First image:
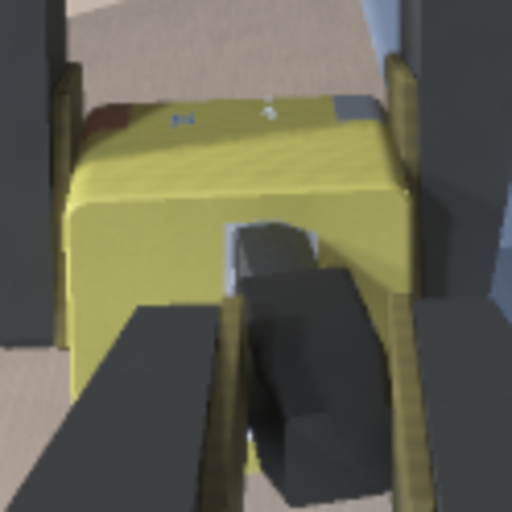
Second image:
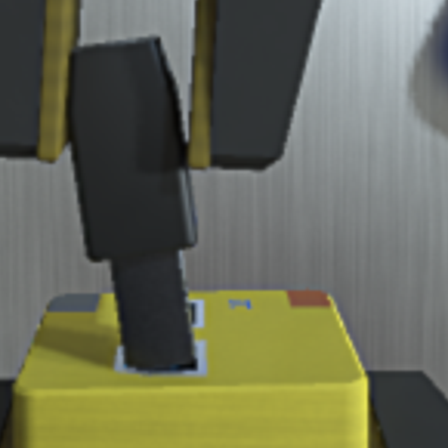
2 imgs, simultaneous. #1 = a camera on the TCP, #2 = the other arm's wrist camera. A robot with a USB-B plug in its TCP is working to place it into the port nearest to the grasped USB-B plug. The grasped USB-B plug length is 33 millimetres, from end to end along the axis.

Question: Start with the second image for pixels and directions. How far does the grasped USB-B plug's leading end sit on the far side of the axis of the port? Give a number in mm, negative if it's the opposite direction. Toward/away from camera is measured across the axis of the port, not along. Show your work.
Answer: The second image: tip at (160, 354), port at (161, 358)
The first image: tip at (271, 257), port at (271, 266)
Let g be the gap along the axis, d the offset away from the second image's camera, and s the offset to the right in the second image
s ≈ 0.0 mm
In the second image it looks 0.3 mm out along the axis: 0.94 g + 0.34 d = 0.3
In the first image it looks -0.9 mm out along the axis: 0.49 g + 0.87 d - 0.02 s = -0.9
Solving: g = 0.9 mm, d = -1.5 mm
So: -1.5

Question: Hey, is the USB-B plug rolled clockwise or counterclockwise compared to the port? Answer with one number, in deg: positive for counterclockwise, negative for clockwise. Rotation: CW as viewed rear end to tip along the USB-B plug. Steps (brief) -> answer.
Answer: Across its tip, its midline runs from (126, 359) to (194, 349)
Matched to the port, that would run from (126, 359) to (194, 349)
So it's rolled about 0°
So: 0

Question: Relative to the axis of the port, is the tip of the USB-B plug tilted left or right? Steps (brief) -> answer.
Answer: Tip at (160, 354)
30 mm back along its center line: (120, 75)
If it were straight, that would be at (157, 72)
The difference has a component of 37.8 px left
At about 9.54 px/mm, that's 37.8 / 9.54 = 4.0 mm
Its rear end leans asin(4.0 / 30) = 8° that way, so its tip points right
So: right
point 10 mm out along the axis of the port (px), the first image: (274, 318)
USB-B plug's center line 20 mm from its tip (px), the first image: (308, 365)
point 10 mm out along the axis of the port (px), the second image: (160, 265)
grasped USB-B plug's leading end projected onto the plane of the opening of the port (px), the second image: (160, 363)
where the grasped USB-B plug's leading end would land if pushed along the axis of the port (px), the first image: (270, 253)
